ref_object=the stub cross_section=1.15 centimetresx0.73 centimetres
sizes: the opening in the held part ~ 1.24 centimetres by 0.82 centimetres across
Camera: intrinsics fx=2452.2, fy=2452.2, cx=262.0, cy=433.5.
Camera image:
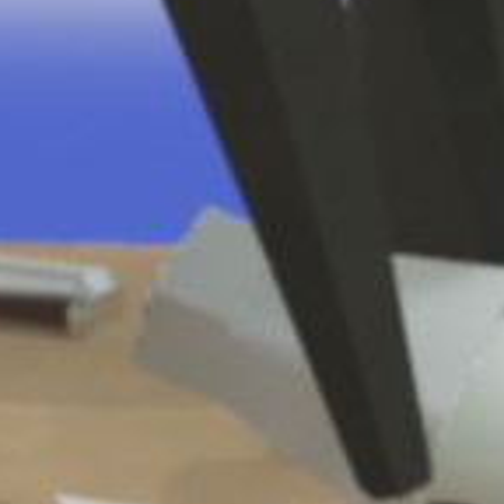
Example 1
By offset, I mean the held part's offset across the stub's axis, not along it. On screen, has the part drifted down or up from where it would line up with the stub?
Up
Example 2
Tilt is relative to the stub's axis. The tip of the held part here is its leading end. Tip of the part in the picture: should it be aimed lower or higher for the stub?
lower
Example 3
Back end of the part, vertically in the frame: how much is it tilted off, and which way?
15.0°, down
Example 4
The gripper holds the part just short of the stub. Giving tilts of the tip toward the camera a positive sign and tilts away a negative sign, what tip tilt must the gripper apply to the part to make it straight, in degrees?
-14.0°
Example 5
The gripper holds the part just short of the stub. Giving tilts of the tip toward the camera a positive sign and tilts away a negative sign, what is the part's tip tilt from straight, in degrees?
+14.0°
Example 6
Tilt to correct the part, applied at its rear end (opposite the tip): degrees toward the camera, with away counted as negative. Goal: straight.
14.0°
